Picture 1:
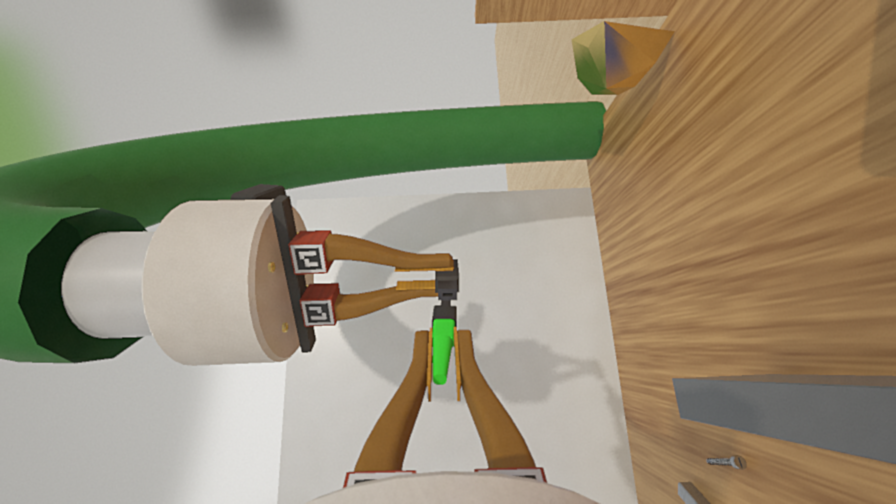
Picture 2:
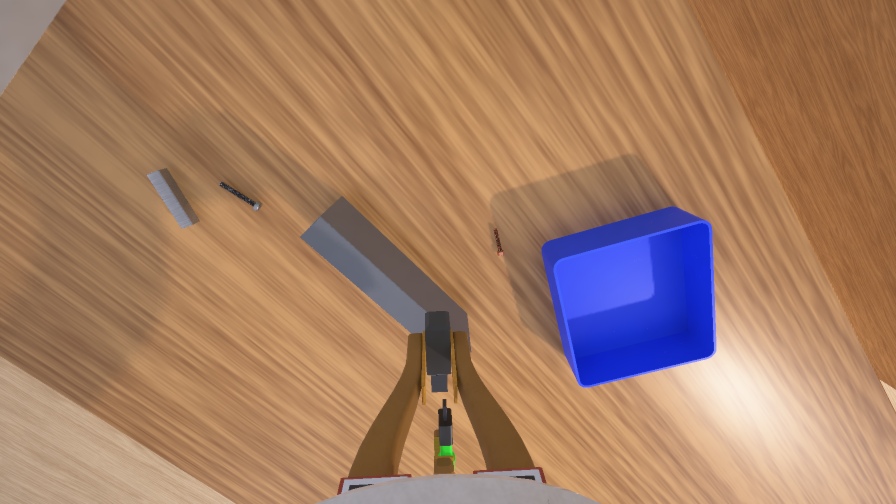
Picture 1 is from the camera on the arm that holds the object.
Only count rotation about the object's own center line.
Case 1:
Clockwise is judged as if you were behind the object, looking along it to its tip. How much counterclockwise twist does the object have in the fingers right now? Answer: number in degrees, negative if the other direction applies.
0
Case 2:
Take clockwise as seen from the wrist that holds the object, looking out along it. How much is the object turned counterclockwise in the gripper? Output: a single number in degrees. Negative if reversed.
0
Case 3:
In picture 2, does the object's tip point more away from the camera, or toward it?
Toward
